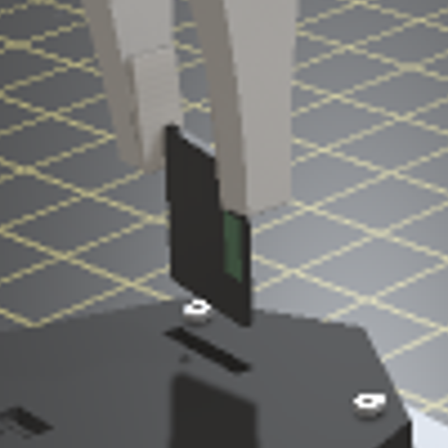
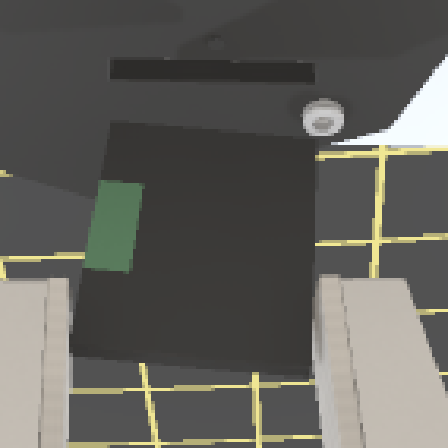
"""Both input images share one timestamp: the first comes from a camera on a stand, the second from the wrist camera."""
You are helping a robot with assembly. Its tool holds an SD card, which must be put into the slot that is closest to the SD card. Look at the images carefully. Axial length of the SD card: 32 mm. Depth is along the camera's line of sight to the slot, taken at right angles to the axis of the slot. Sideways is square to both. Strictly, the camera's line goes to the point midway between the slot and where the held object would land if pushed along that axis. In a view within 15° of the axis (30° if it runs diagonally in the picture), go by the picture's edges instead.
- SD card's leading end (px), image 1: (211, 302)
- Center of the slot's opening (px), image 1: (207, 350)
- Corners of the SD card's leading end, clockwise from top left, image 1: (170, 280), (181, 276), (253, 325), (243, 329)
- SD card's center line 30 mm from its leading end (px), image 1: (205, 156)
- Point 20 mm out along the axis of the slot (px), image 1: (197, 250)
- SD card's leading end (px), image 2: (213, 134)
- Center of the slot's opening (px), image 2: (214, 71)
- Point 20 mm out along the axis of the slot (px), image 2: (217, 194)
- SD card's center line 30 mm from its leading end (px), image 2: (190, 346)
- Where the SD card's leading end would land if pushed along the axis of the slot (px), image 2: (212, 82)
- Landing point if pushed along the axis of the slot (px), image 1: (216, 347)

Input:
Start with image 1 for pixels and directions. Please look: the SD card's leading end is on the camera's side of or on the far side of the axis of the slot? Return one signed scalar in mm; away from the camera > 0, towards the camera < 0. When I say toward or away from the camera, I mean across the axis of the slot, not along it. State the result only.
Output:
1

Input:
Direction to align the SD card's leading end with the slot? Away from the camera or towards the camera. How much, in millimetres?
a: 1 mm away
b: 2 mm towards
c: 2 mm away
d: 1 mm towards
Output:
d

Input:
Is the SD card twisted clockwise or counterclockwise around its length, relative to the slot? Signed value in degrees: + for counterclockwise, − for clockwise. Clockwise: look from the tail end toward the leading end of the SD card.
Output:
0

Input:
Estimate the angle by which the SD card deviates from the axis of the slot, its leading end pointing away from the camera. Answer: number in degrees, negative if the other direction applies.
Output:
5

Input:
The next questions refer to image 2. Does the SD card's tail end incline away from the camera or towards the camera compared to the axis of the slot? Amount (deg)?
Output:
Towards, 1 deg
